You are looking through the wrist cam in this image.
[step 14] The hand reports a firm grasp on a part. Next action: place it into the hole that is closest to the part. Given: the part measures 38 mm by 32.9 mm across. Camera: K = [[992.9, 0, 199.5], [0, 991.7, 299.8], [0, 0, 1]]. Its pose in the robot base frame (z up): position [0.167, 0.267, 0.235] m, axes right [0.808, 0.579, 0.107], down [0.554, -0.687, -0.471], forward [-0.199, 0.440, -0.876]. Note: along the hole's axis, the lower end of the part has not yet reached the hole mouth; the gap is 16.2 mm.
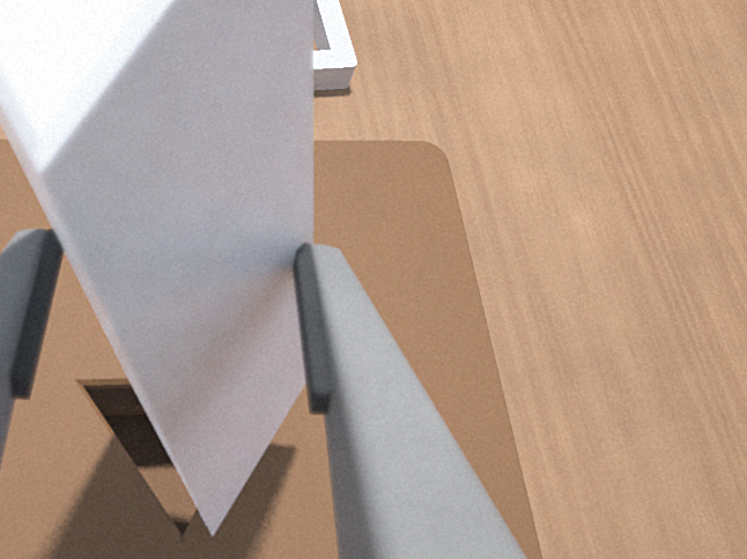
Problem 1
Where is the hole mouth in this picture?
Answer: (175, 429)
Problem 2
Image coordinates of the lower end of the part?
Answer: (216, 425)
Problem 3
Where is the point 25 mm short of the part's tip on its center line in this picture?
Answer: (203, 382)
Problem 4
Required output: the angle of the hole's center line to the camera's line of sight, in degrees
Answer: 21.3°
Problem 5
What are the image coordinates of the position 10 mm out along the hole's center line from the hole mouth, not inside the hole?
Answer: (180, 412)
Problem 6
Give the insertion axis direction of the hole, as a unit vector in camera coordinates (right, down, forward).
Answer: [-0.11, 0.47, 0.88]
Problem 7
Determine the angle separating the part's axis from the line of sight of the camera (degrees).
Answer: 18.0°
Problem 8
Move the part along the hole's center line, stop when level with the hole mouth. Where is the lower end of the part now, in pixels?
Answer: (207, 452)
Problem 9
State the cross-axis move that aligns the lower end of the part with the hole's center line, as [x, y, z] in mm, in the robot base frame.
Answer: [-8.3, 0.1, 0.0]
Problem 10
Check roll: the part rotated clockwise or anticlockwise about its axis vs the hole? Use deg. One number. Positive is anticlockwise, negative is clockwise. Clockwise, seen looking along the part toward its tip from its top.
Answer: -6.5
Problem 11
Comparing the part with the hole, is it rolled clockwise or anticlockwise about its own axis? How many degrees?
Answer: clockwise, 6.5°
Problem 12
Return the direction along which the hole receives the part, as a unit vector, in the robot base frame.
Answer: [0.00, 0.00, -1.00]
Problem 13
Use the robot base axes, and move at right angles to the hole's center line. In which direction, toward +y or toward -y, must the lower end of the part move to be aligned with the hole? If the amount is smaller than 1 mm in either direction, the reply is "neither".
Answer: neither
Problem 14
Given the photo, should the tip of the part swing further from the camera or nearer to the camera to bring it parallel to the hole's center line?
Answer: nearer
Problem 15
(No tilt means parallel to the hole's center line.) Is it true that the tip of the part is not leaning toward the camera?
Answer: Yes
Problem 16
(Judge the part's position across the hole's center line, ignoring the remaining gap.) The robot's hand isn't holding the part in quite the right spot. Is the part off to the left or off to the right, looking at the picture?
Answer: It's off to the right.
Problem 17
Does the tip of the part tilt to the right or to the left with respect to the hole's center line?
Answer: right
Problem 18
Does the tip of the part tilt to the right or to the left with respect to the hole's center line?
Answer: right
